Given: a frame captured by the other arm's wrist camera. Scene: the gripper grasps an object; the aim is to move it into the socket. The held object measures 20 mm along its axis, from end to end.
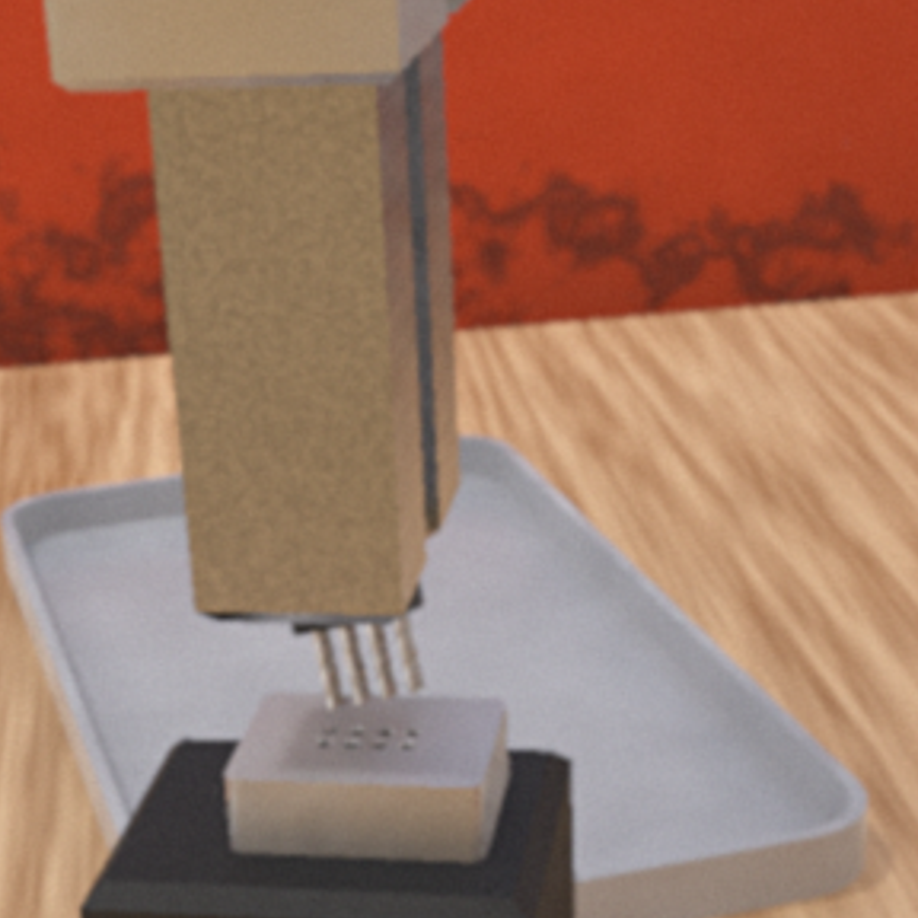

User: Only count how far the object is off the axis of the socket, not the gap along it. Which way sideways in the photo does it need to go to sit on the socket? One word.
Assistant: left
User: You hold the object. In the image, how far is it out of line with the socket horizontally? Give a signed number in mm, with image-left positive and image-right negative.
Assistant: -1.0 mm
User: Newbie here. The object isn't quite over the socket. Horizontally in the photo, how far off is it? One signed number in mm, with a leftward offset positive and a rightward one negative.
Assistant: -1.0 mm
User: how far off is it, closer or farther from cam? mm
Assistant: farther, 4.8 mm
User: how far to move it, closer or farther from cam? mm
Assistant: closer, 4.8 mm
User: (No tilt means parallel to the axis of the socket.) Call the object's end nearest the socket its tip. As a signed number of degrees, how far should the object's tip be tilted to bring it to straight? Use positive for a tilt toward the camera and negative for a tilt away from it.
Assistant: -20°
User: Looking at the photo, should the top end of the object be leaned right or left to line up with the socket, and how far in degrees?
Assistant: Right, 9°
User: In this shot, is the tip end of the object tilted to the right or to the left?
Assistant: It's tilted to the right.
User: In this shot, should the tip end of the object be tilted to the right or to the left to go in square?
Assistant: It should be tilted to the left.
